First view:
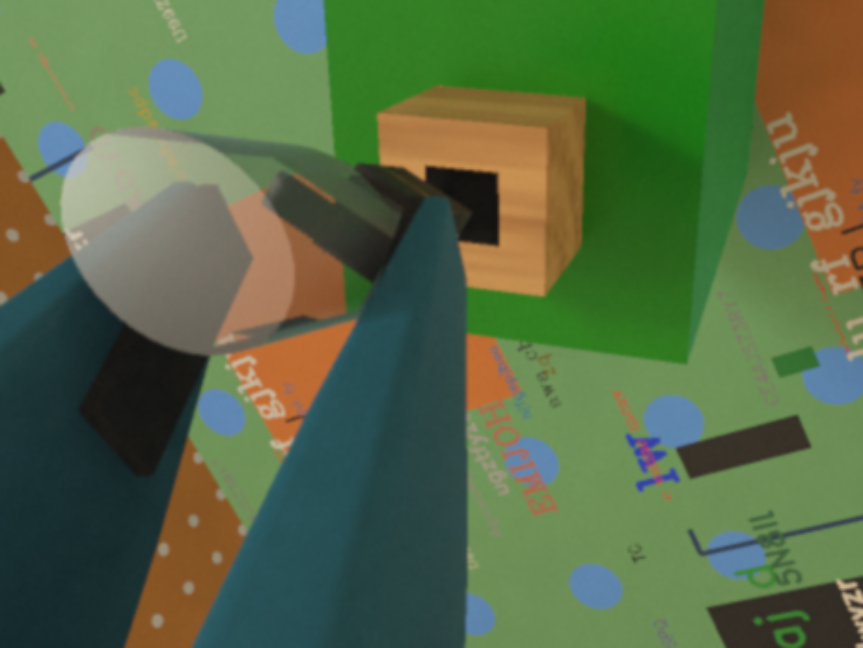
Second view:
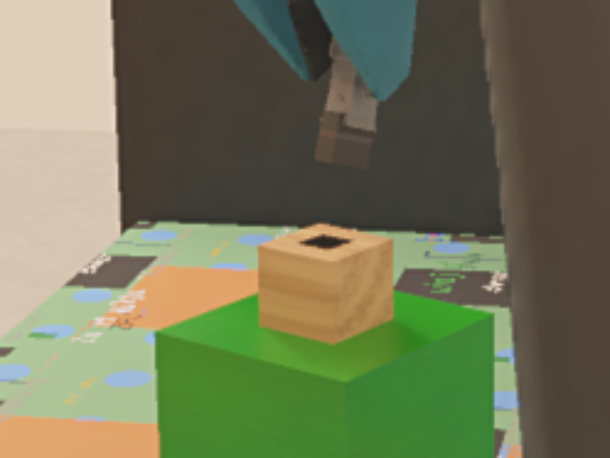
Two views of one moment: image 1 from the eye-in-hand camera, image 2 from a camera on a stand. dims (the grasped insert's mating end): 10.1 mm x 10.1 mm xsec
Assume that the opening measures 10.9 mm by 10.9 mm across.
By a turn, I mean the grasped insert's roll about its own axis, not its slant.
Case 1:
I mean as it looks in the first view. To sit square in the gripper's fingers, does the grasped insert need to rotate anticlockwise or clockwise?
anticlockwise

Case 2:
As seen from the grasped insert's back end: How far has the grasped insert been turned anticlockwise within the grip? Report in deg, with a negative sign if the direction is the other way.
-29

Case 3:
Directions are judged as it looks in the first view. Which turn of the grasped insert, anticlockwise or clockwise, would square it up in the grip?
anticlockwise
